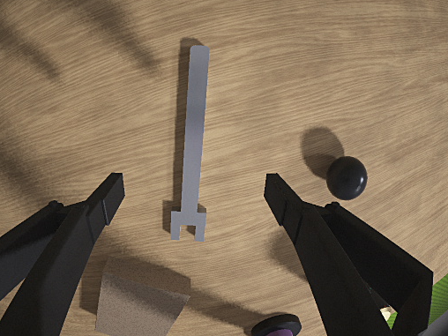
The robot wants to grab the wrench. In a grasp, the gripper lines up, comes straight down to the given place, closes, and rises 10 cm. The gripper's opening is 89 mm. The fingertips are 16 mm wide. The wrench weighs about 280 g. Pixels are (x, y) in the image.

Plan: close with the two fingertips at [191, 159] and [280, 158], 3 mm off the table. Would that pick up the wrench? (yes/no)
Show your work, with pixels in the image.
Way in: a finger hits the wrench at [189, 154].
Answer: no
